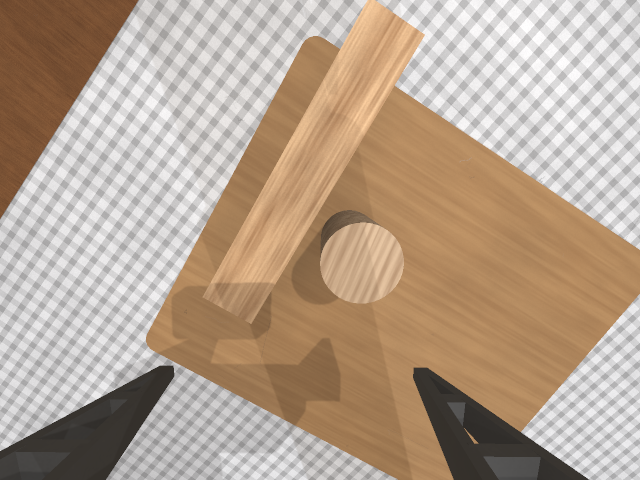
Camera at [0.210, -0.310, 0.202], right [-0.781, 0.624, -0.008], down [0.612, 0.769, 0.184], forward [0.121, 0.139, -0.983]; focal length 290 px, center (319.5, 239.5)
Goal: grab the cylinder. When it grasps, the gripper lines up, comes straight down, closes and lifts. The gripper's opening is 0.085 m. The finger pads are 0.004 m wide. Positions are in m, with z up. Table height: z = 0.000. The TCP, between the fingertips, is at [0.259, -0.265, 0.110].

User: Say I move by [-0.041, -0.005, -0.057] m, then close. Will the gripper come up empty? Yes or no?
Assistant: No

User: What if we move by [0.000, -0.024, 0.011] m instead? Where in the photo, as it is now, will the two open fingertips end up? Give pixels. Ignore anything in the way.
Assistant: [101, 339] and [380, 341]

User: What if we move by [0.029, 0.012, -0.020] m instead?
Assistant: [167, 397] and [359, 399]

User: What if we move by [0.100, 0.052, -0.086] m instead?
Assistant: [184, 423] and [302, 424]

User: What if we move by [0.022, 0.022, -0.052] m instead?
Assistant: [220, 361] and [373, 362]
